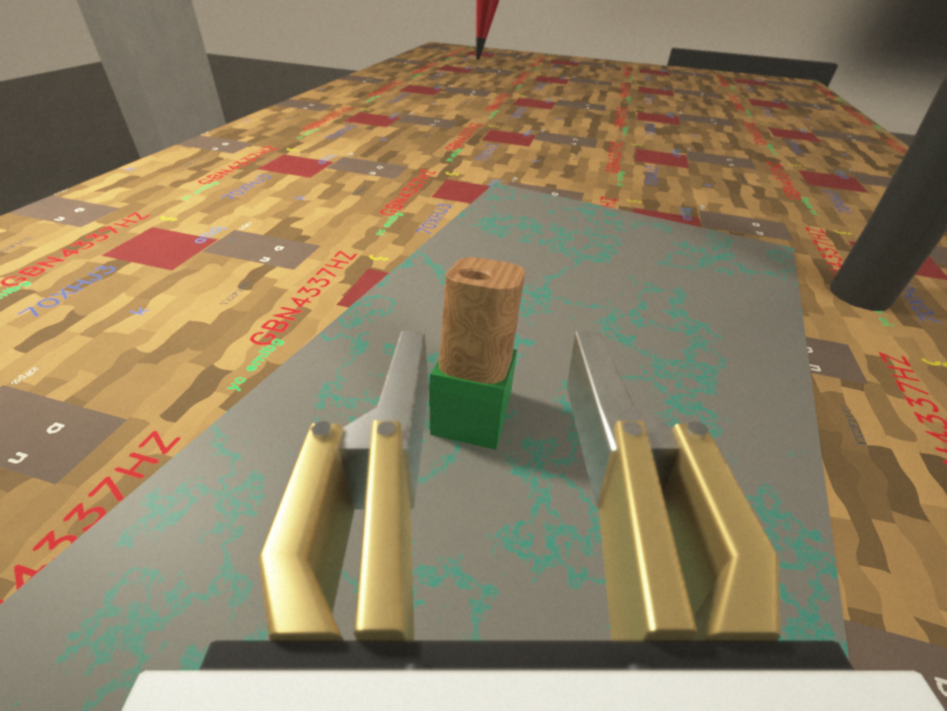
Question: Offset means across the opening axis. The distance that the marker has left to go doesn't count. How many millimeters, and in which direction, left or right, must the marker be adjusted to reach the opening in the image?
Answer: 8.3 mm, right

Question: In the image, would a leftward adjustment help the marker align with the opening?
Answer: No

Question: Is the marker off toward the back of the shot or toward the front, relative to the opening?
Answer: Toward the back

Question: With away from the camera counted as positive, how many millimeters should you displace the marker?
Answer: -4.3 mm

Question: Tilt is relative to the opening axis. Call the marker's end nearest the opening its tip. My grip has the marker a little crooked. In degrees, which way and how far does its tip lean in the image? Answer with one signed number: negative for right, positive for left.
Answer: 4.6°

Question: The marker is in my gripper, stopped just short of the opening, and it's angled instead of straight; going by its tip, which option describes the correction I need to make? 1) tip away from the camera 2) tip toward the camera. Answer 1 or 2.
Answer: 1
